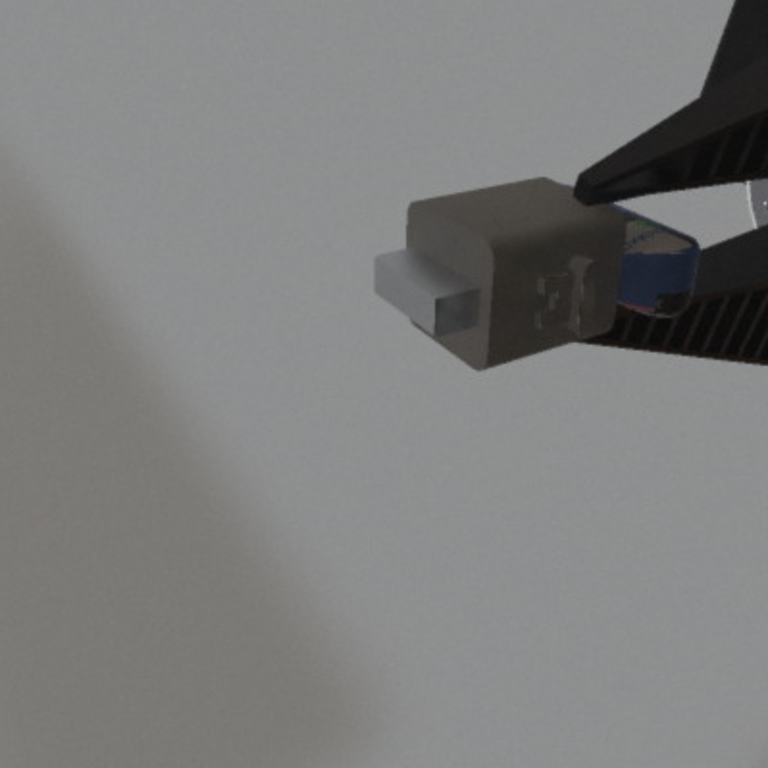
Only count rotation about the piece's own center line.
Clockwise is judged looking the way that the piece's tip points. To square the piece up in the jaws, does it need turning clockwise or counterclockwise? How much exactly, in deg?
counterclockwise, 13 degrees
